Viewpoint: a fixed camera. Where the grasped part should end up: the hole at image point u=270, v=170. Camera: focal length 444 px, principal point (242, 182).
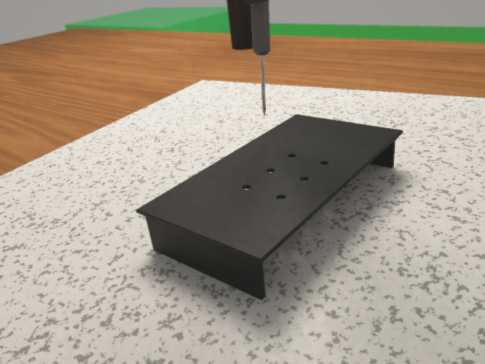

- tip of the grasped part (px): (264, 116)
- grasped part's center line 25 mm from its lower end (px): (262, 71)
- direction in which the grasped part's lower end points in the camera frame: [0.05, 0.95, 0.31]
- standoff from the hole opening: 17 mm
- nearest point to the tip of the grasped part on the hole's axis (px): (268, 140)
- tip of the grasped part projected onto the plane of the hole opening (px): (266, 143)
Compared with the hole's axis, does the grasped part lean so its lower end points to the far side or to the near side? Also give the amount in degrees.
10° to the near side
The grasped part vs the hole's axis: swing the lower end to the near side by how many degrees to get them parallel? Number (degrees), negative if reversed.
-10
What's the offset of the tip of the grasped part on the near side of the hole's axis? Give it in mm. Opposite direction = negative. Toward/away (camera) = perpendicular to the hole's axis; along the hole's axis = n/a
-36
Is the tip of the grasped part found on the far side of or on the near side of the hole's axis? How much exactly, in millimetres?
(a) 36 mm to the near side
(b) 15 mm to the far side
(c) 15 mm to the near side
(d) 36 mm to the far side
d
